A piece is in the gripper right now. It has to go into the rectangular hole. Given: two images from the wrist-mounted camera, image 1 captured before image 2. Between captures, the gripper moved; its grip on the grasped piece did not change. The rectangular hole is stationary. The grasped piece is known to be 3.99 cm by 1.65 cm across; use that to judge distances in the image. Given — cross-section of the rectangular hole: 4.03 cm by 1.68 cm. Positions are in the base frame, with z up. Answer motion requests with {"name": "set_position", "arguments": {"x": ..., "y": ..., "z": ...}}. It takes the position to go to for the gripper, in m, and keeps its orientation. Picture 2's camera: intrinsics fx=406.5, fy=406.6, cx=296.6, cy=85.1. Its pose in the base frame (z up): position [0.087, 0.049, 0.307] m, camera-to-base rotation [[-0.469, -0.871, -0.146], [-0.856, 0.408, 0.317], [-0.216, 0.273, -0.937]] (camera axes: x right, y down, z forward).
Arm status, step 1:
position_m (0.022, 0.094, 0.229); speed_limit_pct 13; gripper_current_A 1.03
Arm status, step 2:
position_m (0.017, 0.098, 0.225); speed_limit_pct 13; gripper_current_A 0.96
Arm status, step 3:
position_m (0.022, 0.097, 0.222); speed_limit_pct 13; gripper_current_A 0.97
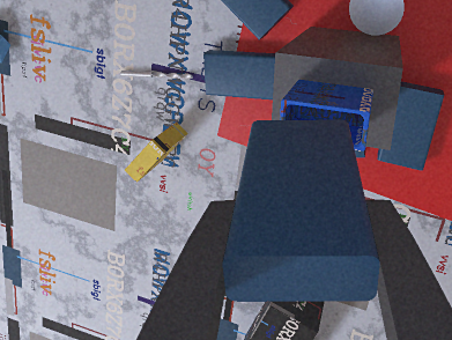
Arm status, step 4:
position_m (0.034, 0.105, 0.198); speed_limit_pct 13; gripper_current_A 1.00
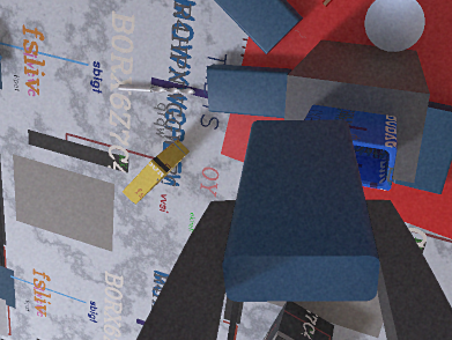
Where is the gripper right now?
(0.034, 0.105, 0.198)
